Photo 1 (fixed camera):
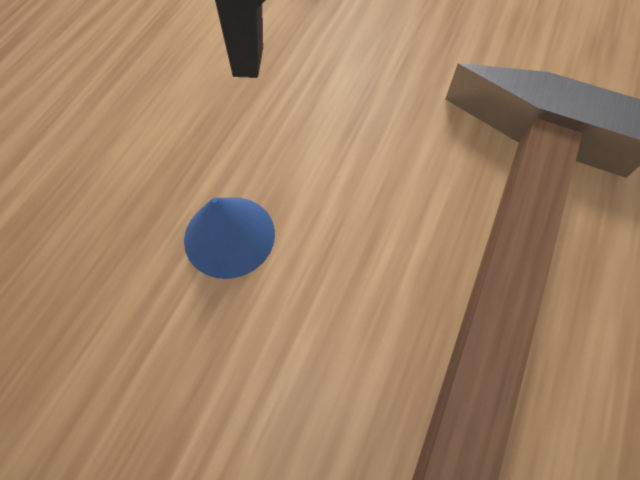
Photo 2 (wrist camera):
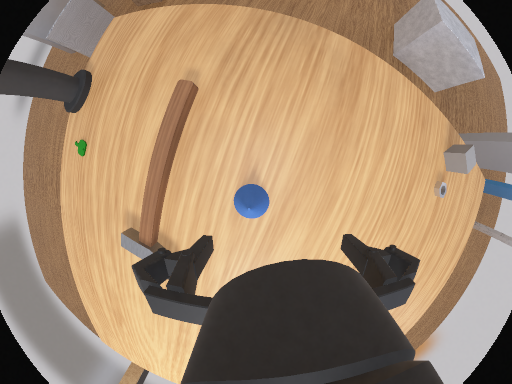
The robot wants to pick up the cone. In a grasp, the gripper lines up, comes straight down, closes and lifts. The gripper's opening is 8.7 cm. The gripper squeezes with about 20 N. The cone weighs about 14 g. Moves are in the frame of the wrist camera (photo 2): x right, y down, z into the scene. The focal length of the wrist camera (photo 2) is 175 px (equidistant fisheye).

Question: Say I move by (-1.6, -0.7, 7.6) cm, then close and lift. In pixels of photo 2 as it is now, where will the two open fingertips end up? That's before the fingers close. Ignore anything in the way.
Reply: (215, 216) and (296, 217)

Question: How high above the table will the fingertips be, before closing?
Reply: 2.0 cm

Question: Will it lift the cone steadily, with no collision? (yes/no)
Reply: no
